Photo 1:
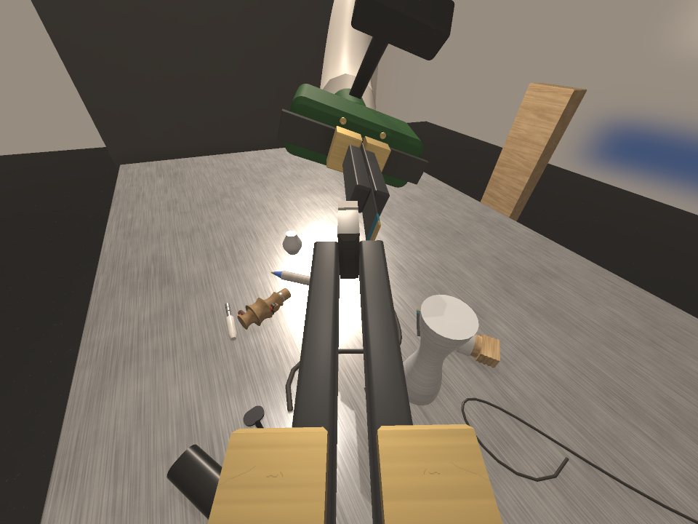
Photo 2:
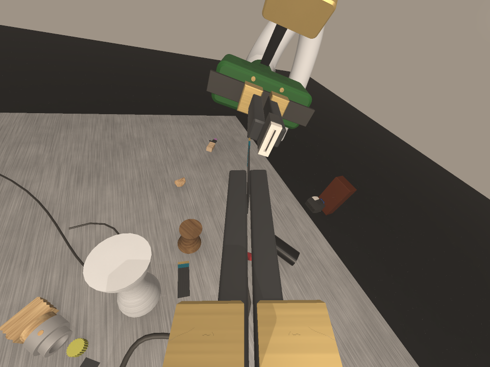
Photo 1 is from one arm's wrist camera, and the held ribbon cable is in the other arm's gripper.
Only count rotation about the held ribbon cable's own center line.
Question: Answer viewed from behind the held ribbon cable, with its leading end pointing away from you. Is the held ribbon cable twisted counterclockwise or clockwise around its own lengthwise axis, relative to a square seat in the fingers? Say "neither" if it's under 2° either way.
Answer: Clockwise

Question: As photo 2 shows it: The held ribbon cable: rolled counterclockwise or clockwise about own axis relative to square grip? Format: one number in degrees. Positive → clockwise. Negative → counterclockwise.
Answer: 4

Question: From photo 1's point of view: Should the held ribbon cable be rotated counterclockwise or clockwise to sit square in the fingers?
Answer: Clockwise

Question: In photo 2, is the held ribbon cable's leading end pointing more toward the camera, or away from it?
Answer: Away
